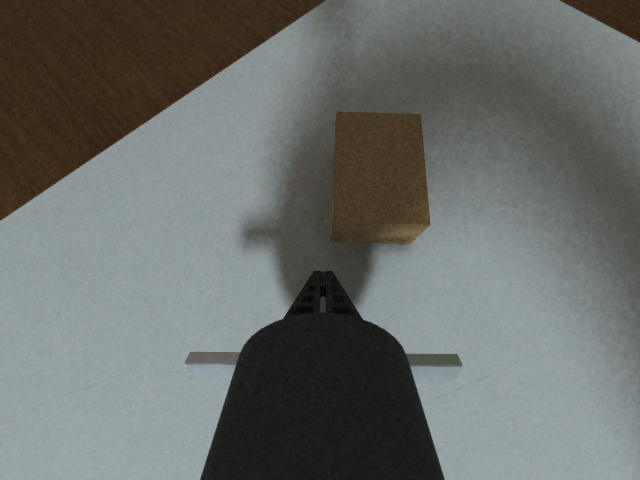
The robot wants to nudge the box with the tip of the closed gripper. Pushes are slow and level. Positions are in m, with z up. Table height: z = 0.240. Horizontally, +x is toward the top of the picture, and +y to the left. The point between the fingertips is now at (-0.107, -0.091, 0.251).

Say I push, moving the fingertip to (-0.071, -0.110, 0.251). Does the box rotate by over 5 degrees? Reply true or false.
false

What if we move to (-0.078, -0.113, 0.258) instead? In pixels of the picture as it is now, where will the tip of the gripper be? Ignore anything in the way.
(357, 227)

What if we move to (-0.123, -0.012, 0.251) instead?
(193, 301)
